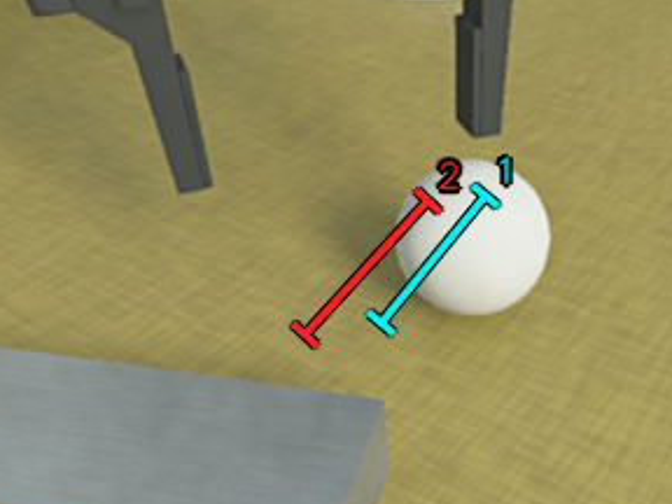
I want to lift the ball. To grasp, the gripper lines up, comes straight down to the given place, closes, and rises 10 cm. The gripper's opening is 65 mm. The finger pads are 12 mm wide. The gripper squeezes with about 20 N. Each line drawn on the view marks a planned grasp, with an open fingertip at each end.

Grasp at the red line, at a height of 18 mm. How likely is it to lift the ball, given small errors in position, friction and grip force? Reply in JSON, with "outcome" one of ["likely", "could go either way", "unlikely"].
{"outcome": "unlikely"}
